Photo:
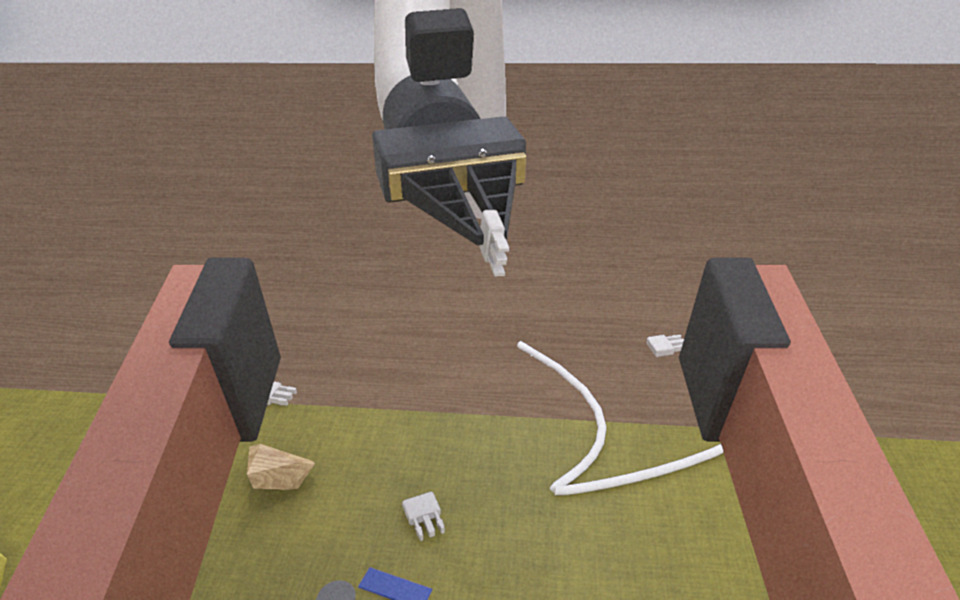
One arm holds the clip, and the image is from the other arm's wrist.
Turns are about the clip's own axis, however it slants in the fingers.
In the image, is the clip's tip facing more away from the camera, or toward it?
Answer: Toward
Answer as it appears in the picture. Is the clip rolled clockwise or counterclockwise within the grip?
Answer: Clockwise
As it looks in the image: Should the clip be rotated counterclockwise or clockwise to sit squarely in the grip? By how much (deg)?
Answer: 6° counterclockwise
